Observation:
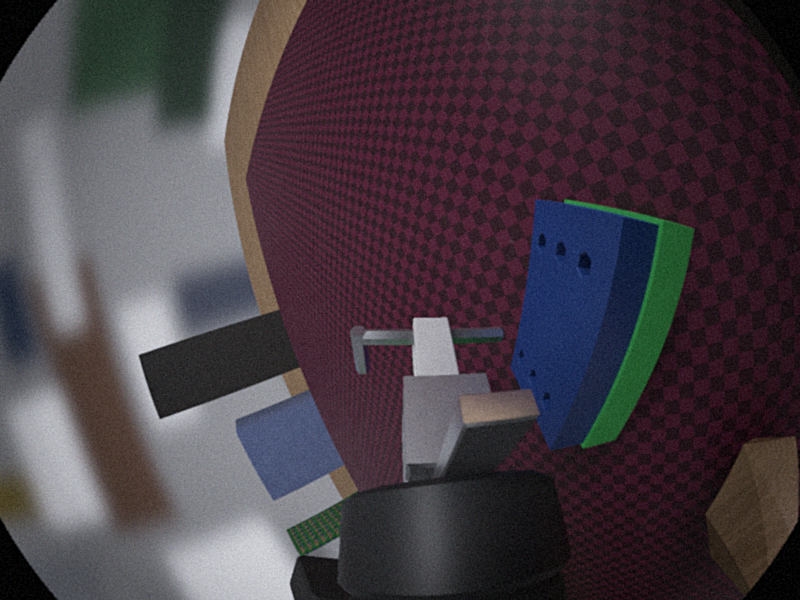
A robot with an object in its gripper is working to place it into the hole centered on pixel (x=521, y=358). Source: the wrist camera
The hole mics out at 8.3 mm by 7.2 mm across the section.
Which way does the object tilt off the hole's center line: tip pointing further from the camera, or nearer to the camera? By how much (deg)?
2° further

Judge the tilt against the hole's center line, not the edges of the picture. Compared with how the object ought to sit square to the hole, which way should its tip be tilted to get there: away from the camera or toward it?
Toward it

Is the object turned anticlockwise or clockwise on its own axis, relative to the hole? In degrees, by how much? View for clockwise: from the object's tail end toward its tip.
Unclear from this view: probably between 29° clockwise and 1° anticlockwise. I'd look again from closer, or from another side.
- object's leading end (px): (501, 334)
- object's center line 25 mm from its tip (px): (452, 335)
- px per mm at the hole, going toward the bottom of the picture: 2.0
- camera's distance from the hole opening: 14.5 cm
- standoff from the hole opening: 10 mm
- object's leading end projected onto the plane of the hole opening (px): (519, 333)
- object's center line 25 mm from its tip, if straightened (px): (452, 335)
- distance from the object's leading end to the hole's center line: 12 mm
